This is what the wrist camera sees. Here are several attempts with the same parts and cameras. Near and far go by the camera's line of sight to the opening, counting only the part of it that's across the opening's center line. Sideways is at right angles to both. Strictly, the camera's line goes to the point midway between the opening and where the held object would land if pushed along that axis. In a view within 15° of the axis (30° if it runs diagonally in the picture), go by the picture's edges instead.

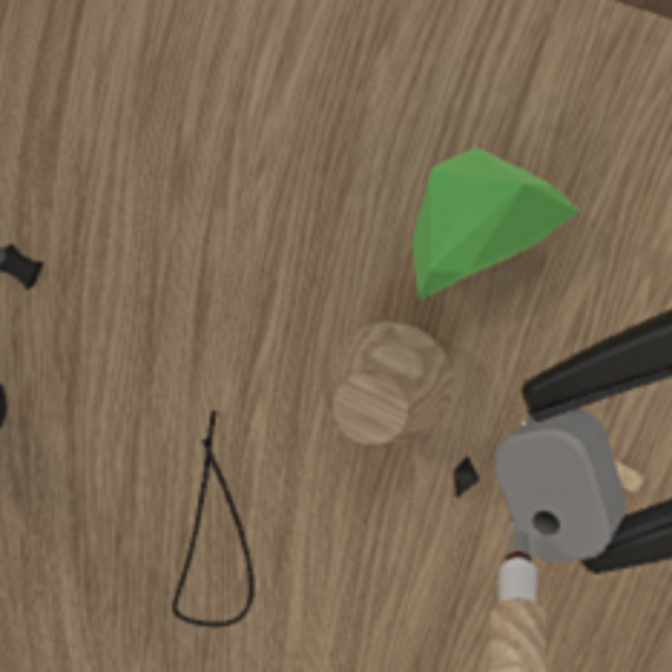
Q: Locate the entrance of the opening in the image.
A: [545, 523]

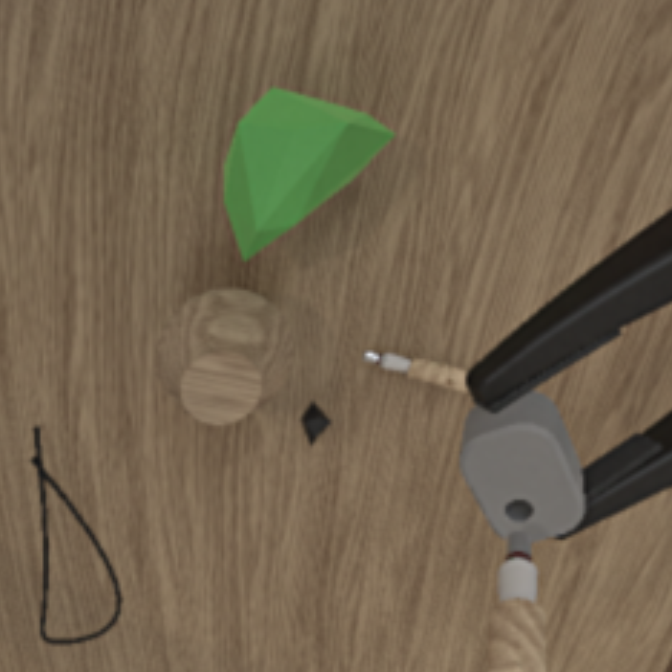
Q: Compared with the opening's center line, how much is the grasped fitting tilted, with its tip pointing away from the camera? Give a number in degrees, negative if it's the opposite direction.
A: 0.0
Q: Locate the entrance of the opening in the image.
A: [519, 511]

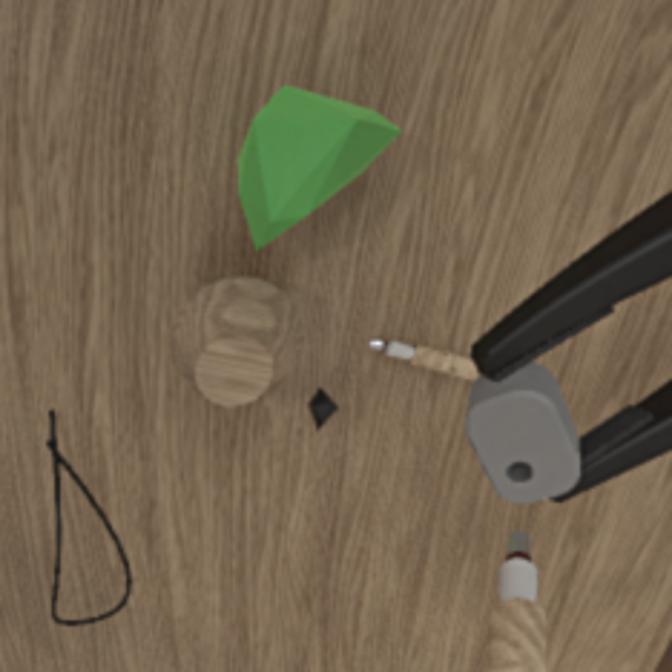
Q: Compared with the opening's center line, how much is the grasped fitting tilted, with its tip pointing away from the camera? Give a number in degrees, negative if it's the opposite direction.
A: 0.0
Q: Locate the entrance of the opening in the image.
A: [520, 473]

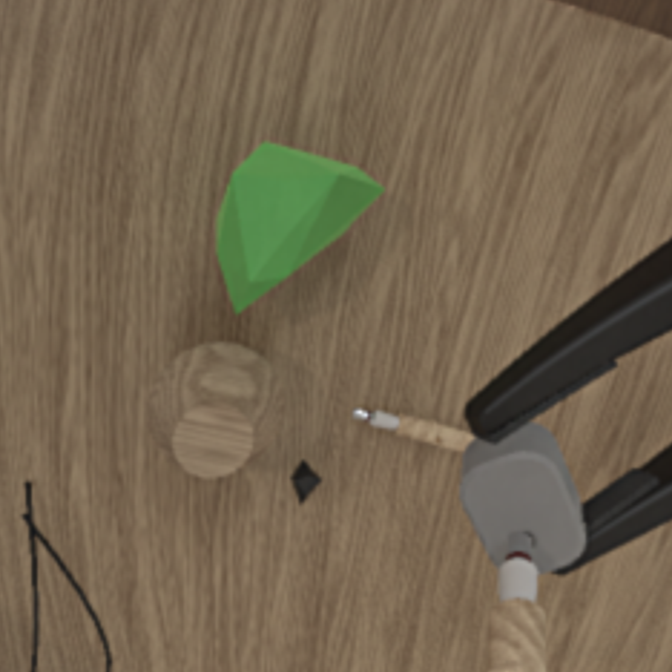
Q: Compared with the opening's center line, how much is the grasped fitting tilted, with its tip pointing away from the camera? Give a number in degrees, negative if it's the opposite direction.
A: -5.5
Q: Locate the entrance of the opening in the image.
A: [520, 543]

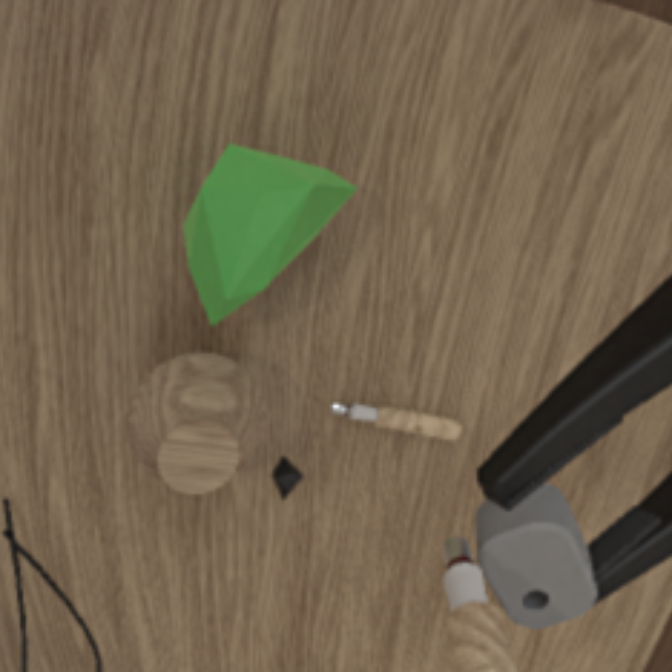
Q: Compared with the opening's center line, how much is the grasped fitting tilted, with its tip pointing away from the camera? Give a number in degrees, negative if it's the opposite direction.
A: -0.2
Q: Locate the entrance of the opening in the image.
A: [535, 601]

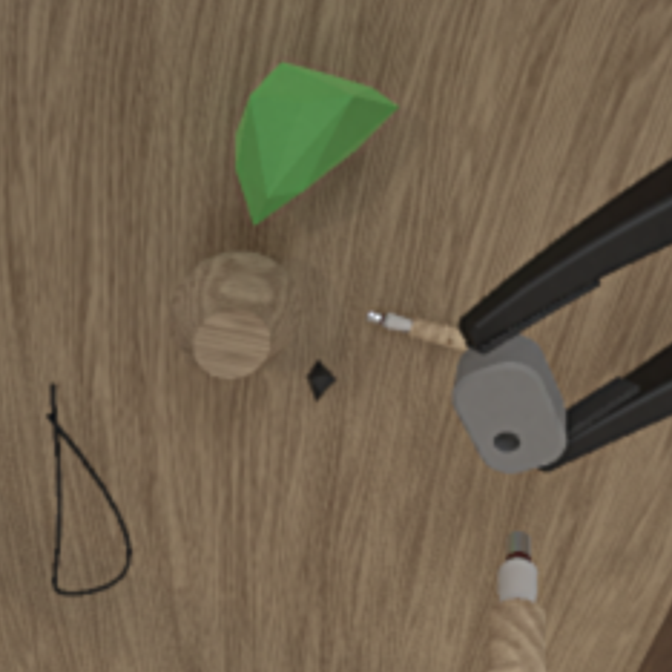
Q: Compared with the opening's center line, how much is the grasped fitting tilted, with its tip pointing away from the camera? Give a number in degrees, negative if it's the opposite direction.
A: 2.1
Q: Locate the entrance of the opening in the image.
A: [506, 443]

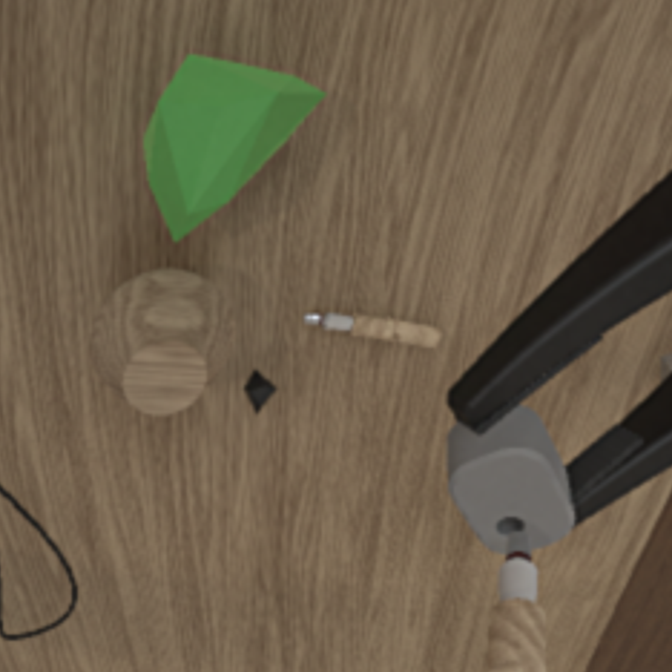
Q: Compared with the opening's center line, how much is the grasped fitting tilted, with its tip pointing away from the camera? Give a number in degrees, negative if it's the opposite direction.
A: 8.2
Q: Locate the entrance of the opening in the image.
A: [510, 527]

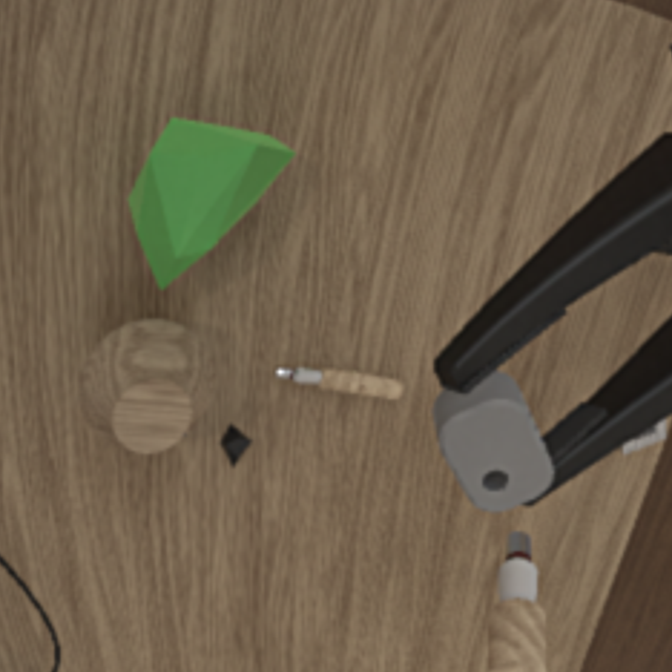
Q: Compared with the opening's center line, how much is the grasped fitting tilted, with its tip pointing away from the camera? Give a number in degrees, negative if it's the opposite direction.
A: 2.1
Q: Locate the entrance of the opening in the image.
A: [495, 481]
